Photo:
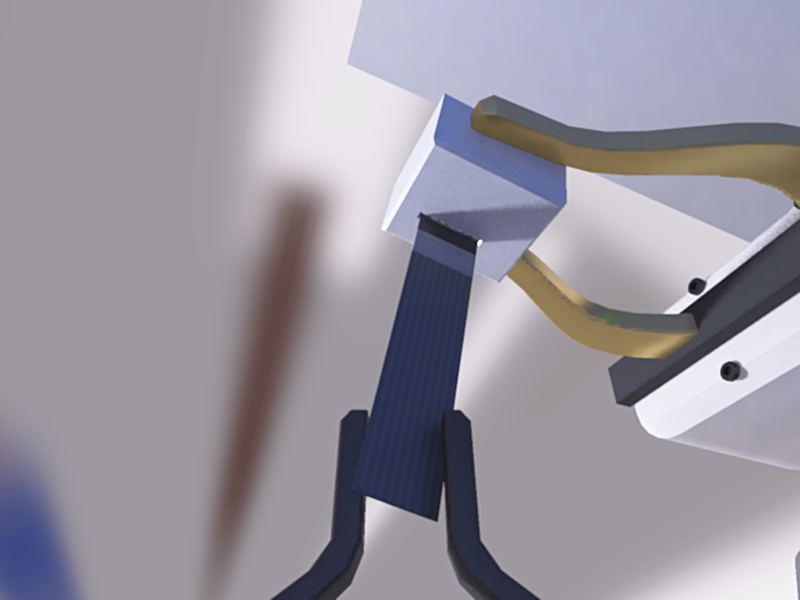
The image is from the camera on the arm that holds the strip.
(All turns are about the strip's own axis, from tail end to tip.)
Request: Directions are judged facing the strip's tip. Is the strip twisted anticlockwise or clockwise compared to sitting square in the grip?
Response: anticlockwise
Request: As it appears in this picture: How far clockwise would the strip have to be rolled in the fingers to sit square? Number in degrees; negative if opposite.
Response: -24.1
